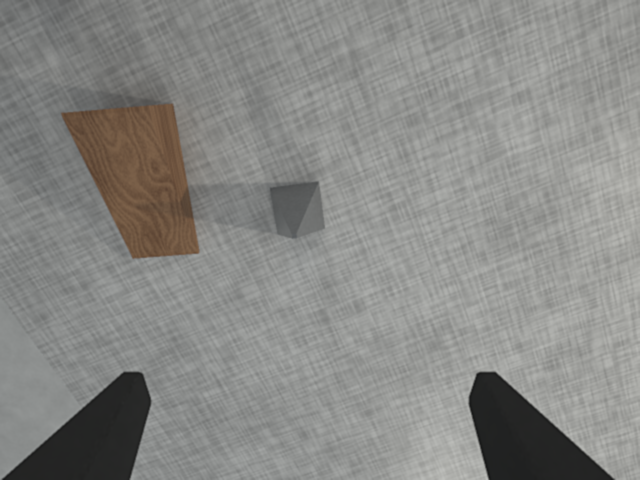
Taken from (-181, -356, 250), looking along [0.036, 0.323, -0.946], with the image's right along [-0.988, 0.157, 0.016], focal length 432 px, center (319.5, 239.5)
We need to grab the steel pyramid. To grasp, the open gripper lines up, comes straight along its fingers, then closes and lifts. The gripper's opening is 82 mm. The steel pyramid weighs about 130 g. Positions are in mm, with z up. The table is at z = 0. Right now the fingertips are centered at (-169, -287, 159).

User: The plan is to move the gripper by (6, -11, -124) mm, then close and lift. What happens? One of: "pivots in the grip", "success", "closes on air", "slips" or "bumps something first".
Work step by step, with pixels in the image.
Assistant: Open fingertips: (216, 214) and (376, 215)
Their height above the table: 35 mm
Way in: clear.
The fingers overlap it by 18 mm from their tips.
Width at the pads: 11 mm
Once gripped, the pads press on it about 15° from head-on.
Weight: about 130 g
Center of mass: (297, 214)
The pads can hold that.
Answer: success
